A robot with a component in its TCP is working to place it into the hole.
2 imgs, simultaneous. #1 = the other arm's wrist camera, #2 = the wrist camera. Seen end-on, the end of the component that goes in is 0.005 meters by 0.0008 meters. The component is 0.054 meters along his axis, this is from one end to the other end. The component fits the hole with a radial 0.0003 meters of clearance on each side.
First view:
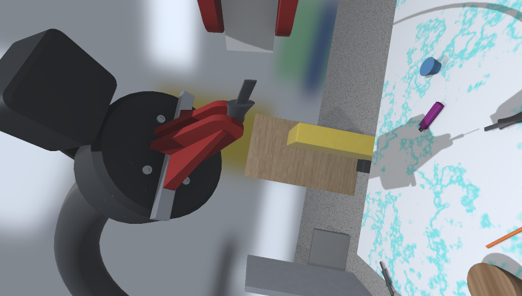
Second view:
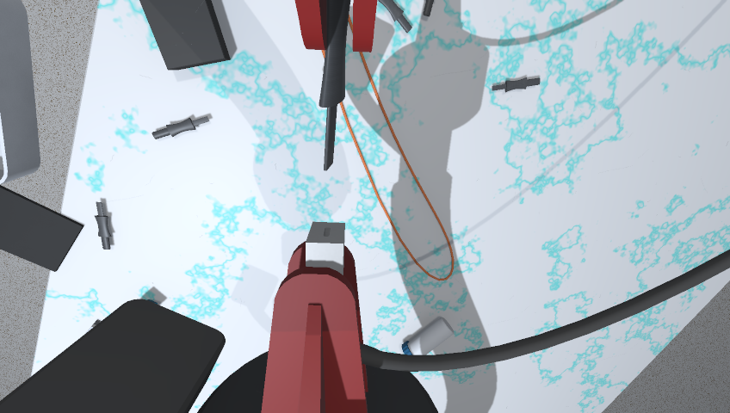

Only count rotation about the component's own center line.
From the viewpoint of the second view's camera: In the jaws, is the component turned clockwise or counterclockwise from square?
Clockwise
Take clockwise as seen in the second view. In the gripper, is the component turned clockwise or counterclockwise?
Clockwise
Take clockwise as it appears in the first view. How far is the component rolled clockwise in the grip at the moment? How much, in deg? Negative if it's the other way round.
-15
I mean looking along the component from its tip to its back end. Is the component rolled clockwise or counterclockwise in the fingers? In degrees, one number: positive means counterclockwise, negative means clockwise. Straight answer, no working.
15
